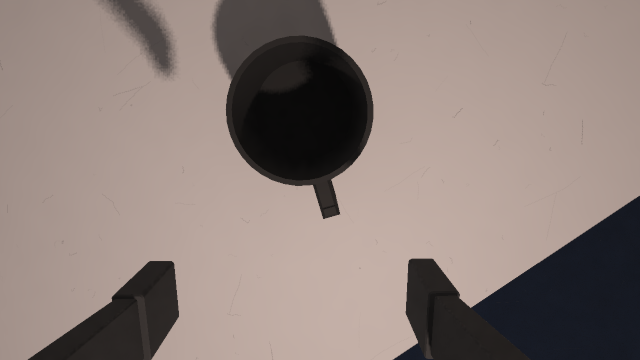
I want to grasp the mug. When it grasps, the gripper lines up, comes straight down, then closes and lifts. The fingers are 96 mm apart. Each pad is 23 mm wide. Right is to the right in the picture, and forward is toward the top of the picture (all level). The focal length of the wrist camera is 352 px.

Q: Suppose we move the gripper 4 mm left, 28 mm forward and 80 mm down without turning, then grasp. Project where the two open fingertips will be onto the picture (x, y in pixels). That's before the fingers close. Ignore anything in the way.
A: (217, 182) and (370, 181)

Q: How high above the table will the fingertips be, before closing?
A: 88 mm

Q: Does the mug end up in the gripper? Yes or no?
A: No

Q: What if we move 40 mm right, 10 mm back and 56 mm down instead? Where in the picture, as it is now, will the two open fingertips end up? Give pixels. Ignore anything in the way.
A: (285, 255) and (450, 254)

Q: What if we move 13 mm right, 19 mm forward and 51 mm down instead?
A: (234, 209) and (409, 208)
